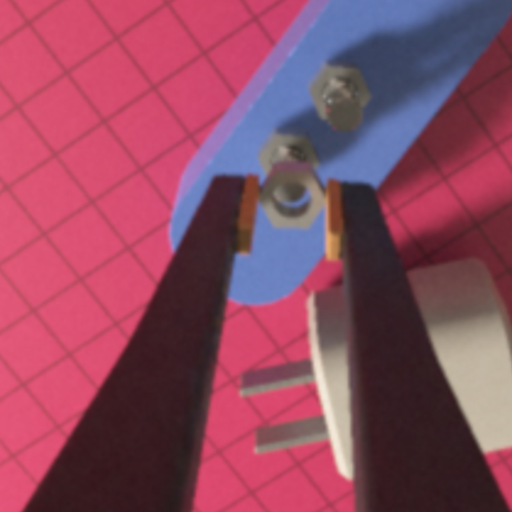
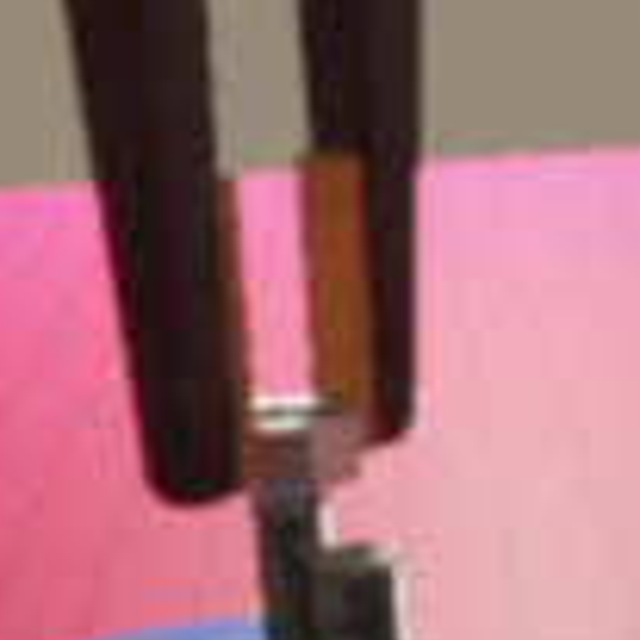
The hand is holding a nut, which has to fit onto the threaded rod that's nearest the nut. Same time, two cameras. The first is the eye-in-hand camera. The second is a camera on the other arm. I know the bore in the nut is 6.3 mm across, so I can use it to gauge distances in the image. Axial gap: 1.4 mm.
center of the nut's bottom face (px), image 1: (292, 188)
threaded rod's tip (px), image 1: (289, 187)
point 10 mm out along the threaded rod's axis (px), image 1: (290, 210)
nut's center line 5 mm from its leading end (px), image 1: (292, 199)
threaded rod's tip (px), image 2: (287, 498)
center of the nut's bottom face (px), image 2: (286, 482)
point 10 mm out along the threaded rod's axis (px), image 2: (275, 362)
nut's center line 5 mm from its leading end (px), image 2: (281, 413)
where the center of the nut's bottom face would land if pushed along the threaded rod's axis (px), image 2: (287, 500)
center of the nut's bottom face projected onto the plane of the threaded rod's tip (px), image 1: (292, 185)
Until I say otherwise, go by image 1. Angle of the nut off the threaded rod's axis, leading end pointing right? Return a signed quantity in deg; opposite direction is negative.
2
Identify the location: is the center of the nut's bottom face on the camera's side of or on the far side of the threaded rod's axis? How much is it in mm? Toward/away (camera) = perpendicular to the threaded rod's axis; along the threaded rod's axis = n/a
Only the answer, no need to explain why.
camera's side, 0.4 mm
